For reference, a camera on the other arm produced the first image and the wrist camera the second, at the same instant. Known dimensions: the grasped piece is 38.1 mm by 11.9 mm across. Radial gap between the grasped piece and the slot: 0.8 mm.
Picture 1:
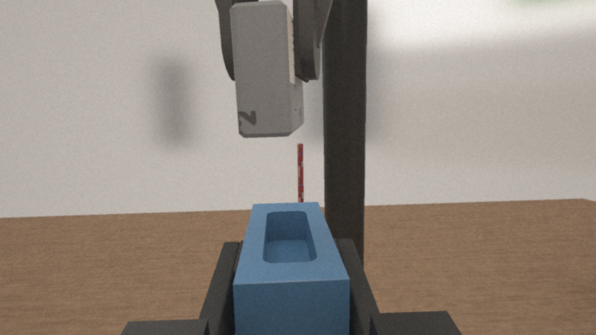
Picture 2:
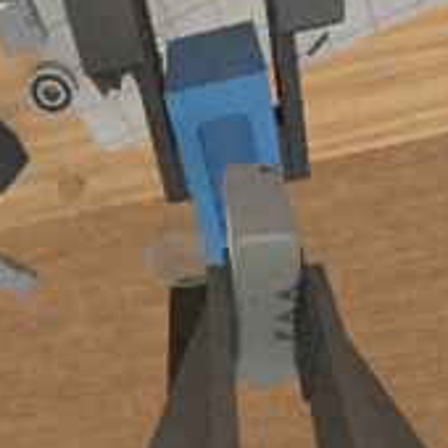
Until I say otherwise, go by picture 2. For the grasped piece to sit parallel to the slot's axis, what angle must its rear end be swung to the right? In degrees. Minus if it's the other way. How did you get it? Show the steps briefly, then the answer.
Leading end at (252, 237)
20 mm back along its center line: (262, 295)
If it were straight, that would be at (260, 296)
The difference has a component of 2.4 px to the right
At about 5.09 px/mm, that's 2.4 / 5.09 = 0.5 mm
Its rear end leans asin(0.5 / 20) = 1° that way, so its leading end points to the left
Answer: -1
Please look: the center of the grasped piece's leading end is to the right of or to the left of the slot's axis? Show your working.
Leading end at (252, 237), slot at (236, 186)
Gap along the axis ≈ 30.2 mm
Pushed straight in, it lands at (242, 170)
Its miss has a component of 7.7 px to the right
Scale that way ≈ 3.84 px/mm
Offset = 7.7 / 3.84 = 2.0 mm
Answer: right
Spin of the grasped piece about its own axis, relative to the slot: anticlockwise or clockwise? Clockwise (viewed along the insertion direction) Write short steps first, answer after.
Across its leading end, its midline runs from (229, 239) to (274, 235)
Matched to the slot, that would run from (230, 242) to (274, 233)
So it's rolled about 9° clockwise
Answer: clockwise
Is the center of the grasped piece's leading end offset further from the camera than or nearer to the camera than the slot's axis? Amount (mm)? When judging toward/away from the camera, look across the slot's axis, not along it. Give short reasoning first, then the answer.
Picture 2: leading end at (252, 237), slot at (236, 186)
Picture 1: leading end at (277, 130), slot at (288, 231)
Let g be the gap along the axis, d the offset away from picture 2's camera, and s the offset to the right in picture 2
s ≈ 2.0 mm
In picture 2 it looks 11.7 mm out along the axis: 0.51 g + 0.86 d - 0.01 s = 11.7
In picture 1 it looks 26.6 mm out along the axis: 0.93 g + 0.36 d + 0.02 s = 26.6
Solving: g = 30.2 mm, d = -4.3 mm
Answer: nearer, 4.3 mm
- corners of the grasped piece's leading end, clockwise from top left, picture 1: (242, 138), (270, 126), (301, 125), (287, 136)
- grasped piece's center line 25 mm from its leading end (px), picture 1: (272, 31)
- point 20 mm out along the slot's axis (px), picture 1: (286, 165)
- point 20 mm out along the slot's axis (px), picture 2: (242, 229)
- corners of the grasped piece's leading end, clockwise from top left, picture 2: (226, 167), (275, 162), (274, 297), (232, 300)
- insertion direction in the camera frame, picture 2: [0.00, -0.64, 0.77]
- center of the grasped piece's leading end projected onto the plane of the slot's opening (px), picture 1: (280, 237)
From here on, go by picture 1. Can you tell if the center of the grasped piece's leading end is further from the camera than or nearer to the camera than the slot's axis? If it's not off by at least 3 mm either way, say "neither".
nearer
